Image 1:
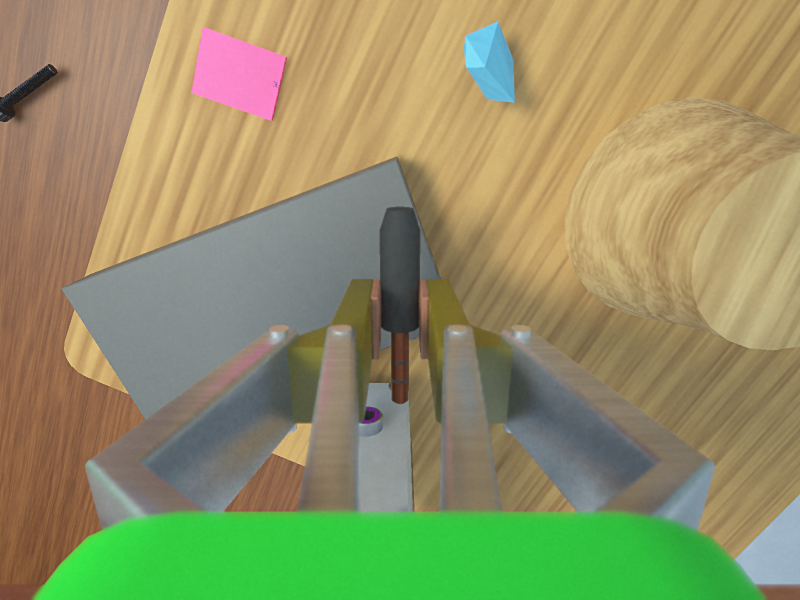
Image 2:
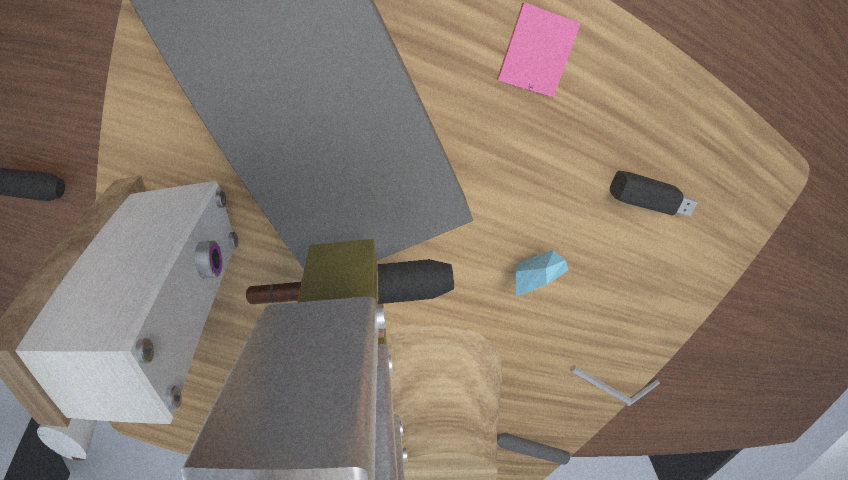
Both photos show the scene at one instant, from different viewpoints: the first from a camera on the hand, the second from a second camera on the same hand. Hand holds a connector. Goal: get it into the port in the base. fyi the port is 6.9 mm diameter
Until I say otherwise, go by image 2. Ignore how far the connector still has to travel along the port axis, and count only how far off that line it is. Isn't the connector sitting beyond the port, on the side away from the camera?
Yes
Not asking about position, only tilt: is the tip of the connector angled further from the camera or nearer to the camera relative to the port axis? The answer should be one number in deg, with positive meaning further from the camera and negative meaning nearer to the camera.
0
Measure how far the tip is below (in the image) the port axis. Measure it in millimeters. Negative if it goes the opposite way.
13
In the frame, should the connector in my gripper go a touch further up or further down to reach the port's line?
up
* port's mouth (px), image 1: [366, 415]
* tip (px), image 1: [400, 400]
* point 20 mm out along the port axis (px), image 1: [365, 368]
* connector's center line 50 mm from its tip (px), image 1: [400, 269]
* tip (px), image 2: [248, 295]
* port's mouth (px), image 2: [215, 258]
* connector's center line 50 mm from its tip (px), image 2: [392, 282]
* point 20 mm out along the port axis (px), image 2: [270, 253]
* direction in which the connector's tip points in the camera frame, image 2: [-0.99, 0.10, -0.04]
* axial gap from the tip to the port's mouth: 9 mm
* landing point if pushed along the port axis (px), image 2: [223, 297]
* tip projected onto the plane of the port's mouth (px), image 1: [400, 422]
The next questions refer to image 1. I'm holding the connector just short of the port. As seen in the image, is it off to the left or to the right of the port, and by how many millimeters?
To the right, 13 mm
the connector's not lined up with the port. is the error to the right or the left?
to the right
